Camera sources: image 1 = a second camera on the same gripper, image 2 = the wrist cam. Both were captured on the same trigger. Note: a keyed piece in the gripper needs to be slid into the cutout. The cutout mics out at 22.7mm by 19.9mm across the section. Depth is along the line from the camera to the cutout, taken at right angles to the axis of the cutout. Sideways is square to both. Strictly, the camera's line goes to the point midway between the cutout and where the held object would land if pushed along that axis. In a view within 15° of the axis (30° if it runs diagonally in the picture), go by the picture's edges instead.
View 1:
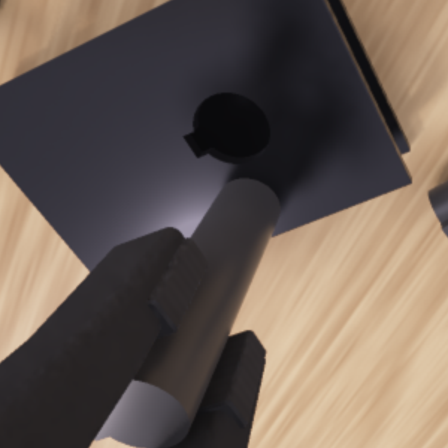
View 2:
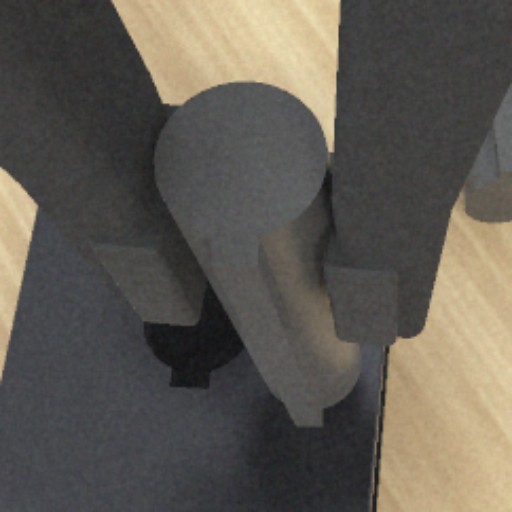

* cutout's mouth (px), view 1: (231, 129)
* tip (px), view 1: (249, 206)
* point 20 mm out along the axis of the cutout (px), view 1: (208, 163)
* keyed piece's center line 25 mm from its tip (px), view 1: (219, 261)
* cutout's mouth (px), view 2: (198, 320)
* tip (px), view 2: (311, 362)
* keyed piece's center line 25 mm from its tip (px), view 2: (293, 311)
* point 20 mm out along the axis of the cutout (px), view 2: (170, 270)
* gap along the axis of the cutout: 1.2 mm
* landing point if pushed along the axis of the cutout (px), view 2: (312, 364)
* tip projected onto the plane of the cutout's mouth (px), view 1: (250, 204)

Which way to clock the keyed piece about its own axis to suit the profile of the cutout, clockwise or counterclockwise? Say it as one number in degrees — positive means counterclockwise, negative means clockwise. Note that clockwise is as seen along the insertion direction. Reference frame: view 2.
-3

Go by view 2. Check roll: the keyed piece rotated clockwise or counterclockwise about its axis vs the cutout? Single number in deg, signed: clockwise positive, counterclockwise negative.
-3

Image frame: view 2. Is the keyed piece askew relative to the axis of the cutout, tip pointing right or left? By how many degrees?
right, 1°

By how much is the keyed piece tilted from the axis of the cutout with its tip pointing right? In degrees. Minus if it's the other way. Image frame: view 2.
1

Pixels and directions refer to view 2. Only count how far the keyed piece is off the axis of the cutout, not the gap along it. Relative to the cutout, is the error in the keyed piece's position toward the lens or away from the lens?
Toward the lens

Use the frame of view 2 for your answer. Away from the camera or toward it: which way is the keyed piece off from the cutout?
toward

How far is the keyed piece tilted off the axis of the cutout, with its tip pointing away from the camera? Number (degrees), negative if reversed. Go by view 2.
3

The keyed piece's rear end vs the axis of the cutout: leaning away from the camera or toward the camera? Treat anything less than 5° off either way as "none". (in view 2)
none

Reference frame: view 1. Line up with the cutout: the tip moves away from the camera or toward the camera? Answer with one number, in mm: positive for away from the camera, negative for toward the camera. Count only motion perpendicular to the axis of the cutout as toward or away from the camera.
-17.6

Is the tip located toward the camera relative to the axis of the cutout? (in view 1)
no

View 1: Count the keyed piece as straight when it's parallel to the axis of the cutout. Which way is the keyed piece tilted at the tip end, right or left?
Right

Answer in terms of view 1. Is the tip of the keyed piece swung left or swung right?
It's swung right.
